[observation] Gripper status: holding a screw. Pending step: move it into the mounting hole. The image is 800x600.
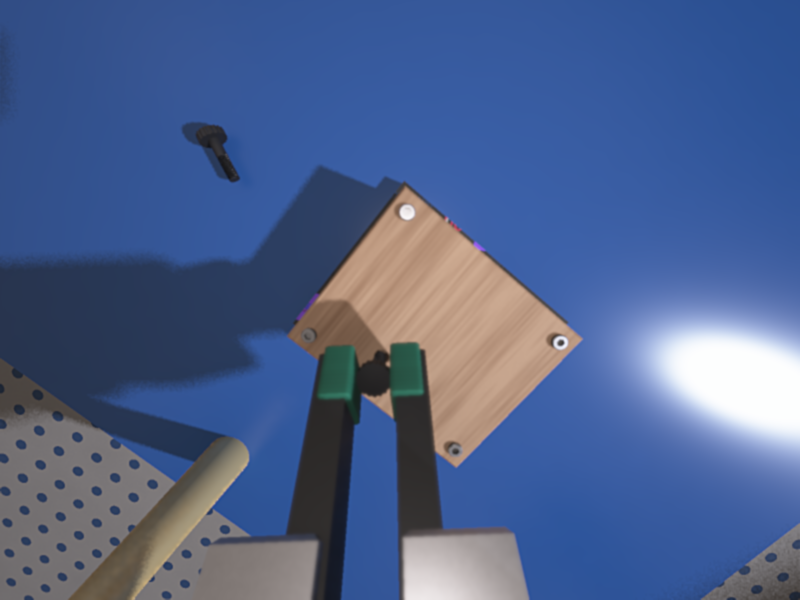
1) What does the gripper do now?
It's lined up and straight, so slide it straight in.

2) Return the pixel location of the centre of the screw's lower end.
[380, 356]

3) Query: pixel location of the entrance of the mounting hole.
[381, 356]

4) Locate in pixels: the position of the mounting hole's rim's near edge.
[383, 349]

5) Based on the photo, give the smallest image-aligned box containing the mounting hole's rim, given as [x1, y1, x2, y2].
[374, 349, 389, 363]

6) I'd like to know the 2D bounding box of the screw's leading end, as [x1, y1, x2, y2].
[374, 350, 386, 362]

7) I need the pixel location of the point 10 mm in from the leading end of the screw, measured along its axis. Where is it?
[376, 368]

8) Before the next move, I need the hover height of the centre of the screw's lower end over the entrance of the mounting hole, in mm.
0.2

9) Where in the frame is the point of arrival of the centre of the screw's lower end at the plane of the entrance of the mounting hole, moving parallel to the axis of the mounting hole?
[380, 356]
